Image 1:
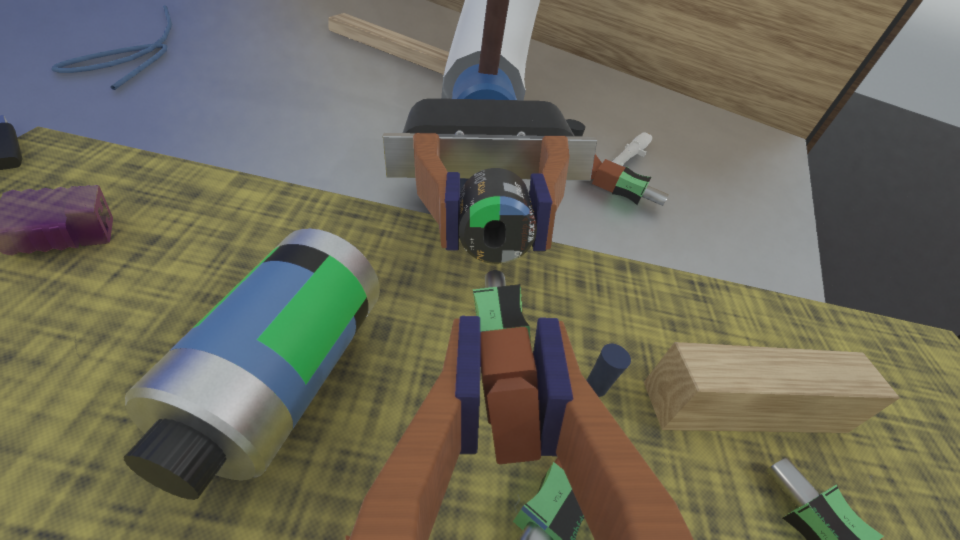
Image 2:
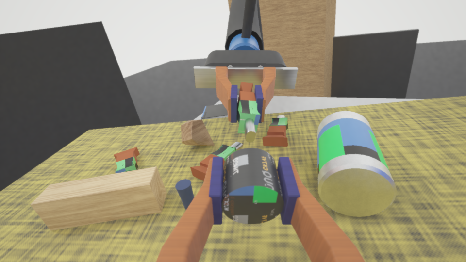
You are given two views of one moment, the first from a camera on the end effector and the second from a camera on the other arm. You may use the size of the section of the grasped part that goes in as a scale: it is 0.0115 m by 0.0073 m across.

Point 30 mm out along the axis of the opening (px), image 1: [499, 277]

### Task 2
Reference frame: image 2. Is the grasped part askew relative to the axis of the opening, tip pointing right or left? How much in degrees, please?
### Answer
Right, 2 degrees

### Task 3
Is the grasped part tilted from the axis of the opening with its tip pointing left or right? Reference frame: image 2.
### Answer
Right
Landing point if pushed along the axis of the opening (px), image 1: [491, 237]

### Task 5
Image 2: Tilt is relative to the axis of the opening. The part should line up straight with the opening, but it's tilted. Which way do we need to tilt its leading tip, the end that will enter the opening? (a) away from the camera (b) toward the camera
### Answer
b

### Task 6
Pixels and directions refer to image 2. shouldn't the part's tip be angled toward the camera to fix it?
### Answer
yes
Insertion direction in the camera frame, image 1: [-0.02, -0.58, 0.82]

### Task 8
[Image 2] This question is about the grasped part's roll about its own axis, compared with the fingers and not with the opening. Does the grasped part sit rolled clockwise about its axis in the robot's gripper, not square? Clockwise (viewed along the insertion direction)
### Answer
No

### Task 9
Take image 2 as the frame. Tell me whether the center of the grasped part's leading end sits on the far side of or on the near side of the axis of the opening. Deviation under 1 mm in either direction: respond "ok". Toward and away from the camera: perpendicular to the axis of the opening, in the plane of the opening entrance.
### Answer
Far side

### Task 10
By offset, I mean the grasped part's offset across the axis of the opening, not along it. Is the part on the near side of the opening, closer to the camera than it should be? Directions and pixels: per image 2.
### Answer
No
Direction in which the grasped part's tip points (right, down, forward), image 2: [0.03, 0.61, -0.79]
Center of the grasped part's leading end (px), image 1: [495, 282]
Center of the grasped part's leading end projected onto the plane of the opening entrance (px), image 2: [253, 166]
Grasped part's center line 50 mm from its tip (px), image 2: [245, 103]
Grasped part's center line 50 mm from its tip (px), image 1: [510, 388]
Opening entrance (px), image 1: [494, 234]
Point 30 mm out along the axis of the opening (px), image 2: [248, 136]

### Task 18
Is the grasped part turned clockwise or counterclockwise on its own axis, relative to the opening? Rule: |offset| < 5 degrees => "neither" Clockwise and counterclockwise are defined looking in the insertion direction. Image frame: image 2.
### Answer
Counterclockwise
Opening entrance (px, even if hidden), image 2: [251, 165]

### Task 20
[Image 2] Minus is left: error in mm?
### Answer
1.3 mm

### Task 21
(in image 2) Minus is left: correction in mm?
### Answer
-1.3 mm
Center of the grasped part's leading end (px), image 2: [250, 136]
